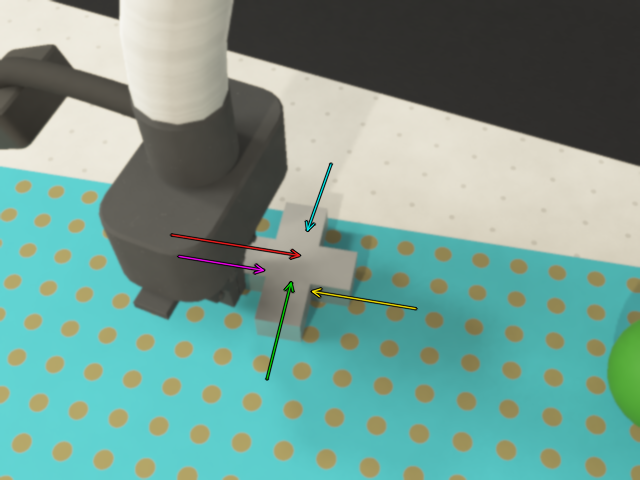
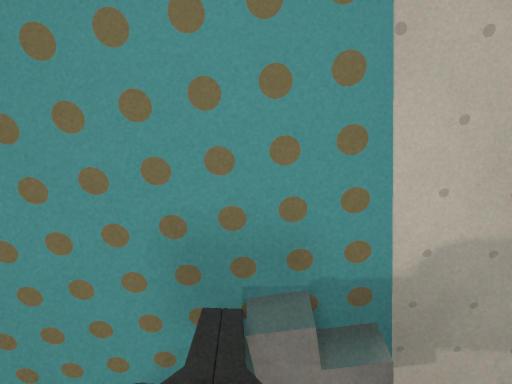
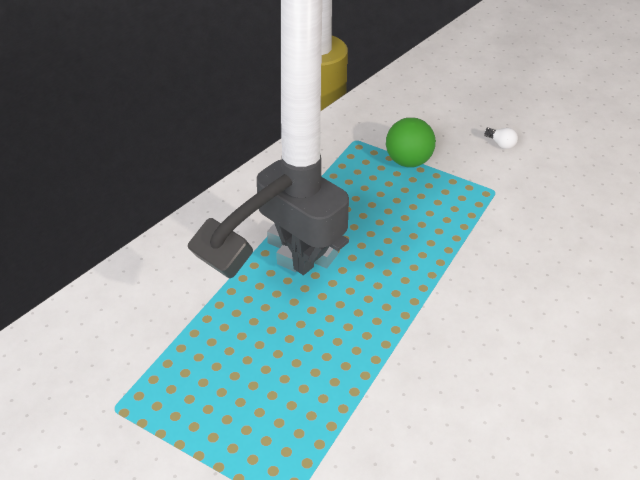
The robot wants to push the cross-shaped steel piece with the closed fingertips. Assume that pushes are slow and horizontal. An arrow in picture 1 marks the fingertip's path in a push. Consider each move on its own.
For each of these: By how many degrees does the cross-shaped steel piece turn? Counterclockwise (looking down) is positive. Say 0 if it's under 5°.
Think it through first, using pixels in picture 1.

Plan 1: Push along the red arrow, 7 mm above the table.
Center of mass: (293, 269)
Path: (171, 235) to (299, 255)
Looking along the push, its line passes 13 mm left of the center of mass.
Pushing on the left turns it clockwise.
Answer: -22

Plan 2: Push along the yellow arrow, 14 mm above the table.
Center of mass: (293, 269)
Path: (415, 308) to (312, 291)
Looking along the push, its line passes 15 mm left of the center of mass.
Pushing on the left turns it clockwise.
Answer: -15
